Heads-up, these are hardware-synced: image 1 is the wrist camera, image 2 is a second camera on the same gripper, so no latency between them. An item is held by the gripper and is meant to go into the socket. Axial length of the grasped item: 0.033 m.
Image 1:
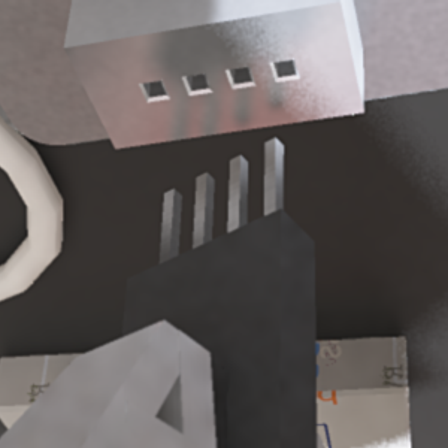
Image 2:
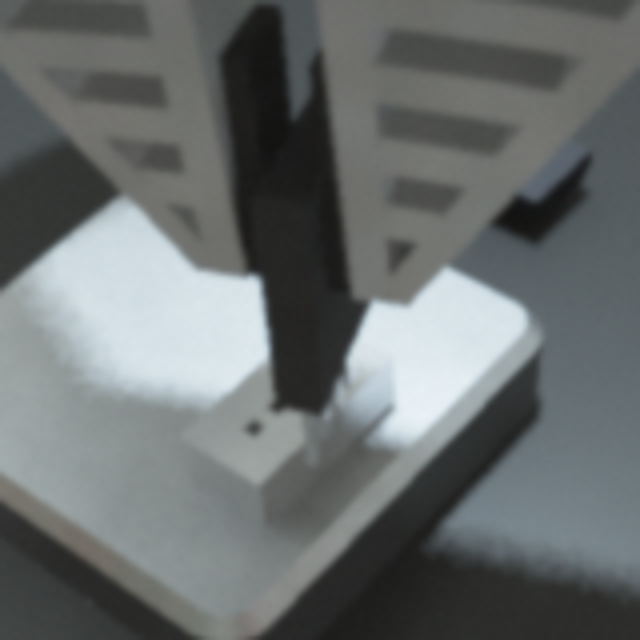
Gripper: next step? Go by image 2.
Roll the item 22° clockwise, as seen from its tail end. Shift the item 3.8 mm left and 6.2 mm away from the camera. Then slide it straight in.
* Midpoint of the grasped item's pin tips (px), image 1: (222, 170)
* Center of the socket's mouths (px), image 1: (219, 81)
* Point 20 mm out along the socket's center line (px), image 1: (203, 290)
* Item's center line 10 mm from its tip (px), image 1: (218, 266)
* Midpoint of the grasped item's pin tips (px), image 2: (330, 421)
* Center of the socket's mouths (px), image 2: (288, 395)
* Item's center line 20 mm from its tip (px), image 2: (318, 268)
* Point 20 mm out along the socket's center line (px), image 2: (267, 249)
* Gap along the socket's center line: 2.3 mm
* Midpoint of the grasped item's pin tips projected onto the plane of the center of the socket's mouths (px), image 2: (332, 436)
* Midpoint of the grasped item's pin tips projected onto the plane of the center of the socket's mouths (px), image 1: (223, 149)
